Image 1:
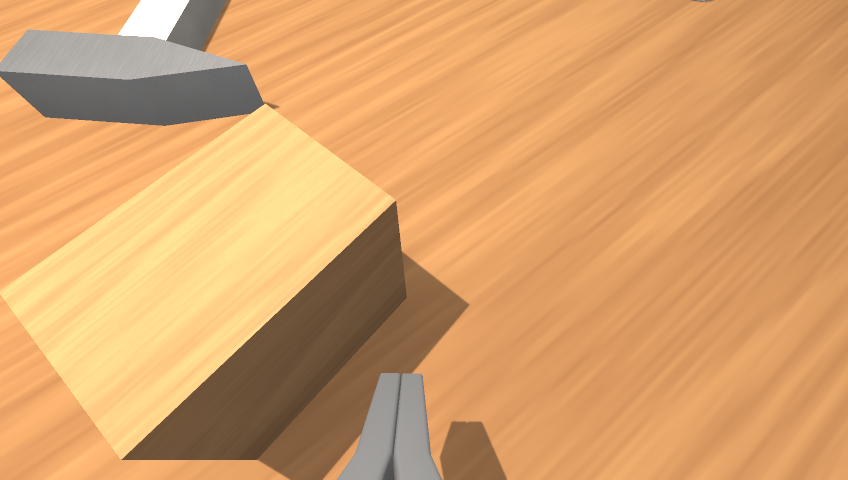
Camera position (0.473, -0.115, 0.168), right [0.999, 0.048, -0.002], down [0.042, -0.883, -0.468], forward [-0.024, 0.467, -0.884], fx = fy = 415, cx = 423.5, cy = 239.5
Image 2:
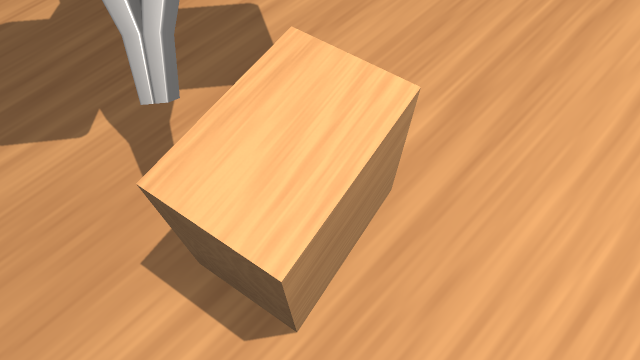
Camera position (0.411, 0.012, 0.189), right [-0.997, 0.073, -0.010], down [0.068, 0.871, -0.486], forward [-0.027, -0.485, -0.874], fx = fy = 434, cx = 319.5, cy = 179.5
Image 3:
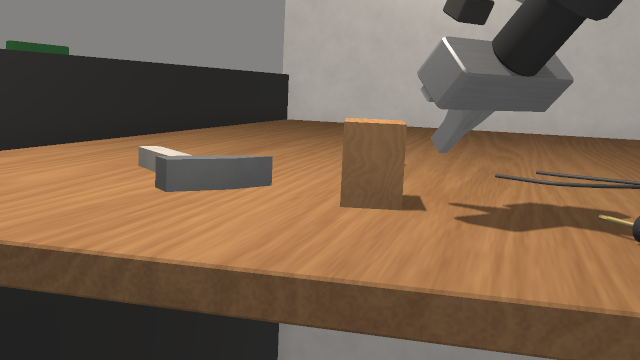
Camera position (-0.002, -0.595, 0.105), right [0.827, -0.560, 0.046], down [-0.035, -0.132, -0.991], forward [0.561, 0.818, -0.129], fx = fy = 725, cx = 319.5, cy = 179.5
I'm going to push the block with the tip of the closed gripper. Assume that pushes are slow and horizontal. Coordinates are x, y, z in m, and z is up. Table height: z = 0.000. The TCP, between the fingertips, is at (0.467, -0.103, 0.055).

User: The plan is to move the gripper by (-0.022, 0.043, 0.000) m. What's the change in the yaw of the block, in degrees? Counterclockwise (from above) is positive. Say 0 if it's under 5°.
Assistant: 21

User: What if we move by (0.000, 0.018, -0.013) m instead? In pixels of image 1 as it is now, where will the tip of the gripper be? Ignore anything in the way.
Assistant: (407, 345)

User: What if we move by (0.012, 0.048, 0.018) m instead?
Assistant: (454, 208)

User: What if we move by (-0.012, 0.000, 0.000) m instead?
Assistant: (355, 402)
